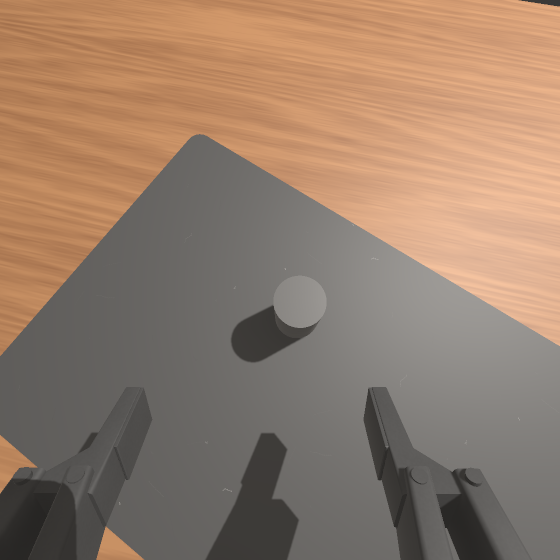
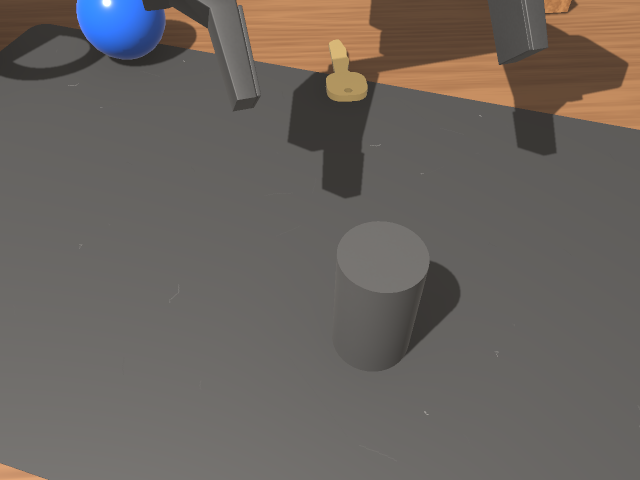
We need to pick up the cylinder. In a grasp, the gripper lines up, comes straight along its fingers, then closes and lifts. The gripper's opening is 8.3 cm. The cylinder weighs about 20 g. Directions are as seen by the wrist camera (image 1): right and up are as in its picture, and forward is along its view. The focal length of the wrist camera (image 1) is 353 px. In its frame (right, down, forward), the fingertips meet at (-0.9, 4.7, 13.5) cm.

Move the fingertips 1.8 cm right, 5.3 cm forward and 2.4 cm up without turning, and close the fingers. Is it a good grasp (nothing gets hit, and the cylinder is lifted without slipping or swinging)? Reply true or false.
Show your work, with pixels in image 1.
Open fingertips: (219, 323) and (375, 322)
Their height above the table: 2.3 cm
Way in: clear.
The fingers overlap it by 1.7 cm from their tips.
Width at the pads: 2.5 cm
Once gripped, the pads press on it about 10° from head-on.
Weight: about 20 g
Center of mass: (298, 309)
The pads can hold that.
Answer: true

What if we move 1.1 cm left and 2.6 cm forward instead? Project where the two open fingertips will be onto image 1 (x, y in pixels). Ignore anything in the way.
(146, 383) and (328, 383)

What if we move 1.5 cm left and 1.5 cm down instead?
(108, 441) and (325, 441)
